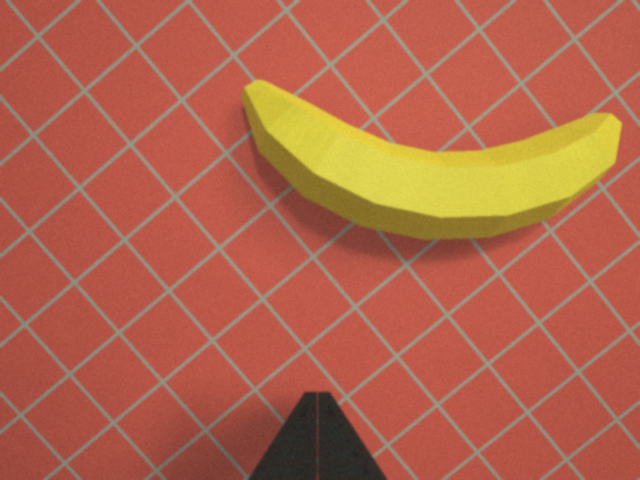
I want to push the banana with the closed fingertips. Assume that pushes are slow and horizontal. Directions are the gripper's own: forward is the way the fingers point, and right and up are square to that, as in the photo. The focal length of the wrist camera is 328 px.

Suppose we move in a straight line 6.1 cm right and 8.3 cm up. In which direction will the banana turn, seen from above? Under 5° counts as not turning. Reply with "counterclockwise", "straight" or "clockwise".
counterclockwise

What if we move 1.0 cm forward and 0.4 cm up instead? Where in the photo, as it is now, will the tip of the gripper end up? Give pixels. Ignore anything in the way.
(317, 380)

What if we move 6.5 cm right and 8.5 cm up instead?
(519, 147)

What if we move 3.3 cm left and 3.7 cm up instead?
(216, 296)

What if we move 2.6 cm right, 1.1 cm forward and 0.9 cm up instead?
(387, 366)

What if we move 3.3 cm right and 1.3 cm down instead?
(416, 446)
